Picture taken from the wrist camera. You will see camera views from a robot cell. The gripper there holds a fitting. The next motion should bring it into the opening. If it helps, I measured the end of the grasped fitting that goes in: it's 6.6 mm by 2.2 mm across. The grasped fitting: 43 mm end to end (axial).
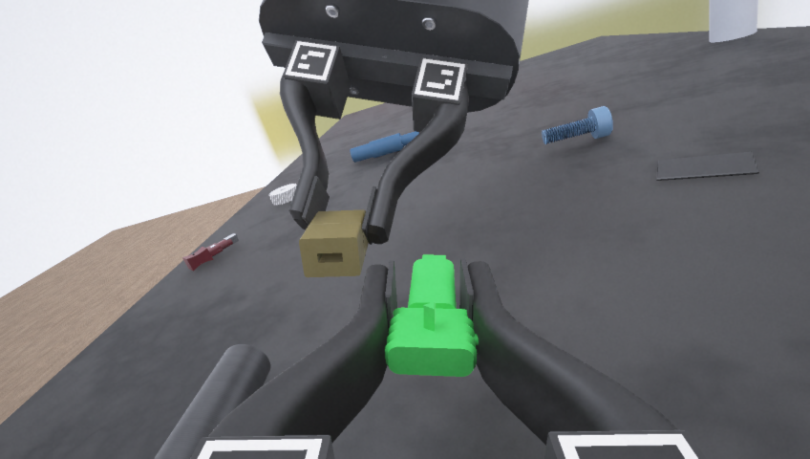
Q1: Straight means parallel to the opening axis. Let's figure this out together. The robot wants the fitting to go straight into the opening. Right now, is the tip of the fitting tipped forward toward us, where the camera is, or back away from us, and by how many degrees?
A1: Forward toward us, 2 degrees.
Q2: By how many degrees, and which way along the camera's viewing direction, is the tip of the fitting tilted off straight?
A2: 2° toward the camera
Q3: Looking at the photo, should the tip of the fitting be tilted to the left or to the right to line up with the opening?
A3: To the left.
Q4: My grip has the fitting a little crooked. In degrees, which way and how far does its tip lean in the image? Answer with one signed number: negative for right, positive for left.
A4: -3°
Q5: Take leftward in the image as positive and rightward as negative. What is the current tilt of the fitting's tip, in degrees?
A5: -3°
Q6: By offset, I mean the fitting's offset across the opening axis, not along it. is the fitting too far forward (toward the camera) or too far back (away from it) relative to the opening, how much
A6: too far forward, 6.4 mm
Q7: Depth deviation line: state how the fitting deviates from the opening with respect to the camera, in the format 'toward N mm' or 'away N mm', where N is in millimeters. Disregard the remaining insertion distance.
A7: toward 6.4 mm
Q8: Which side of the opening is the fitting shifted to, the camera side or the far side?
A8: The camera side, 6.4 mm.
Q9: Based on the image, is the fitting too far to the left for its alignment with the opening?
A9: No
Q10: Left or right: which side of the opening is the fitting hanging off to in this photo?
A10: right
